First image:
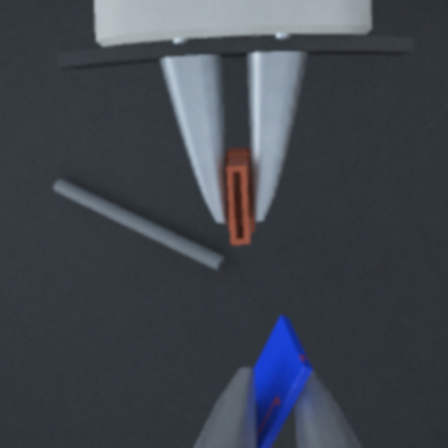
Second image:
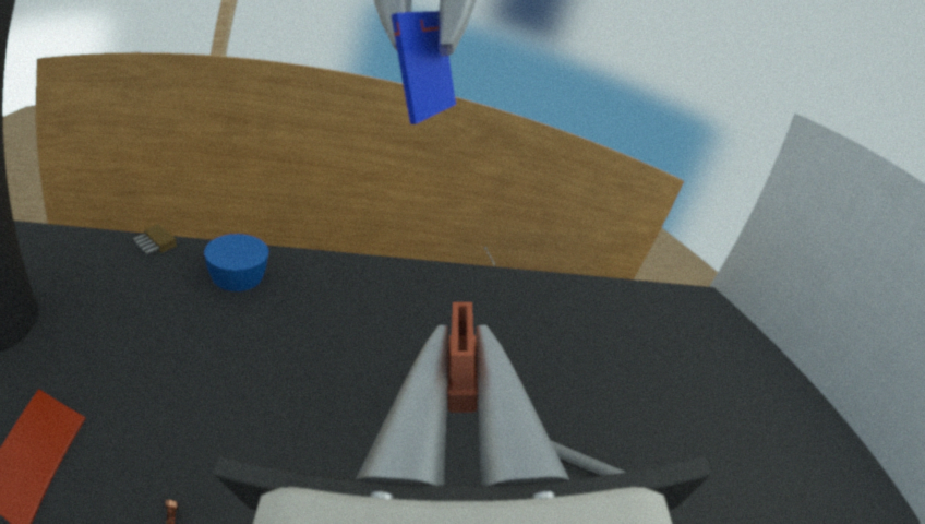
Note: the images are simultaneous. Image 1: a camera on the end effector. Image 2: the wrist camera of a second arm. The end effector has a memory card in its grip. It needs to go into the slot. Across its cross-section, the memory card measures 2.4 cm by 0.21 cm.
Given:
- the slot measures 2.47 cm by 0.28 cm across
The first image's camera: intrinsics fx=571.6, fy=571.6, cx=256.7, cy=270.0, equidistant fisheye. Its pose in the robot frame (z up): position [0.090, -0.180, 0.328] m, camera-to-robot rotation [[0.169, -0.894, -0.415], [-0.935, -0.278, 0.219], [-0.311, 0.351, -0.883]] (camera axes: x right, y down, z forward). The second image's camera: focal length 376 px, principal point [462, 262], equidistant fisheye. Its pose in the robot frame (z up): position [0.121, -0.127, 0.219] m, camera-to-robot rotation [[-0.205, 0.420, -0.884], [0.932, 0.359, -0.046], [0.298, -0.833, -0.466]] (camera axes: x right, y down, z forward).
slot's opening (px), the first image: [238, 206]
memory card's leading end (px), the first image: [264, 355]
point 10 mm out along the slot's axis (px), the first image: [237, 215]
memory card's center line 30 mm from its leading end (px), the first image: [281, 411]
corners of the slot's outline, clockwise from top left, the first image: [232, 172], [240, 171], [244, 239], [236, 239]
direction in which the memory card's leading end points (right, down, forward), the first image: [-0.11, -0.26, 0.96]
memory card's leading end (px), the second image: [434, 113]
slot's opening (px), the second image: [462, 326]
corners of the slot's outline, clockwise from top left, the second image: [458, 305], [466, 305], [467, 350], [457, 350]
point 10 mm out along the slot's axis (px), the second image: [462, 298]
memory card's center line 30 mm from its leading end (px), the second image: [419, 18]
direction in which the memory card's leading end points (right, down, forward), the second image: [0.13, 0.81, 0.57]
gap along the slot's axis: 62.6 mm
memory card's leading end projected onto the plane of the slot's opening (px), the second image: [439, 293]
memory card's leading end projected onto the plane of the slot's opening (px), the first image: [264, 259]
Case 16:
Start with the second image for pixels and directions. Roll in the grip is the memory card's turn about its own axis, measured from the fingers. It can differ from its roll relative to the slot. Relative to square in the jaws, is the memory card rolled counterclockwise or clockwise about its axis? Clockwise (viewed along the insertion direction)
clockwise
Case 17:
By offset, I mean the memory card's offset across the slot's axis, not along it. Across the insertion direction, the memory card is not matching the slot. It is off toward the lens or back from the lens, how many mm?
Back from the lens, 20.8 mm.
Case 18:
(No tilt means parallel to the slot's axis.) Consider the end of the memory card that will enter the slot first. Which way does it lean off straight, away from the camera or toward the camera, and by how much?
Away from the camera, 9°
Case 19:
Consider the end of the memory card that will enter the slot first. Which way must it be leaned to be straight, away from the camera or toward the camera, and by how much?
Toward the camera, 9°
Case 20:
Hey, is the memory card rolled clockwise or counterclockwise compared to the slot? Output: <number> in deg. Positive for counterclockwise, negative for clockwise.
-28
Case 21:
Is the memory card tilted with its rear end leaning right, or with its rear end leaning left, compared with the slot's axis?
left
